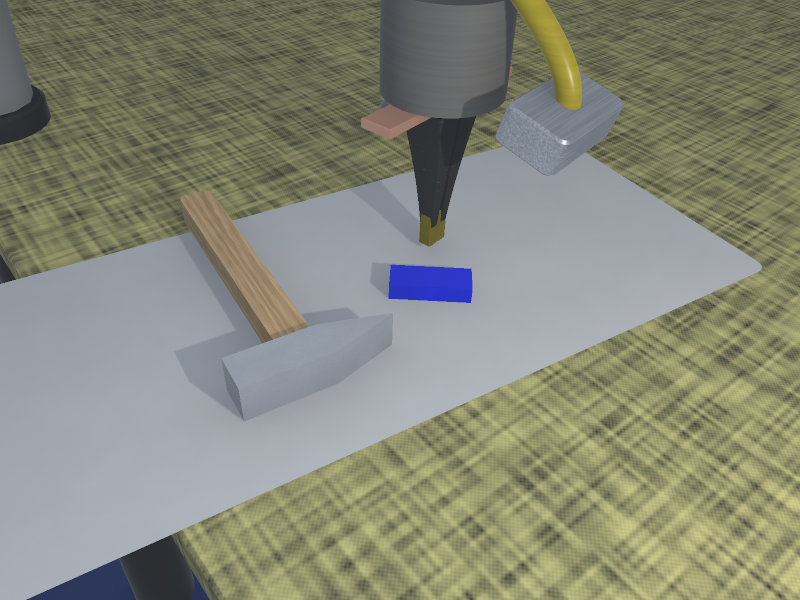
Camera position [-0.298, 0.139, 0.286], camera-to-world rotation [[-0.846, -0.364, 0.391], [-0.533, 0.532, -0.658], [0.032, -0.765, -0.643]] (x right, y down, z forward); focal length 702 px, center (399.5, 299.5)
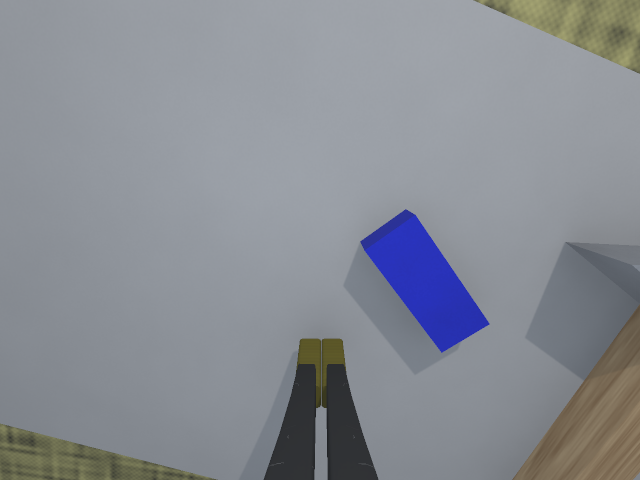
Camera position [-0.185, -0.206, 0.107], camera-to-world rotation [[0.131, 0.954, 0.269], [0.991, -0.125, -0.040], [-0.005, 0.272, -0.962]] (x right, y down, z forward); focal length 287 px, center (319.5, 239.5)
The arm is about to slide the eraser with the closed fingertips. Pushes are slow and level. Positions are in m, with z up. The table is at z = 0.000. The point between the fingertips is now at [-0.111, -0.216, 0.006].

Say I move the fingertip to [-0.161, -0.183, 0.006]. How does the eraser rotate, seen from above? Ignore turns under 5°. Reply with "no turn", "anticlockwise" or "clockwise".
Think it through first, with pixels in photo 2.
The push goes from [321, 348] to [393, 219].
In photo 2, it goes mostly up.
The center of mass is at [424, 282].
The push's line passes left of the center of mass.
Pushing up, left of the center of mass, turns it clockwise.
Answer: clockwise

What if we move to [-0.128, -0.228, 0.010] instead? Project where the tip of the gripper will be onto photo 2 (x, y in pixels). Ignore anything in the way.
[282, 319]
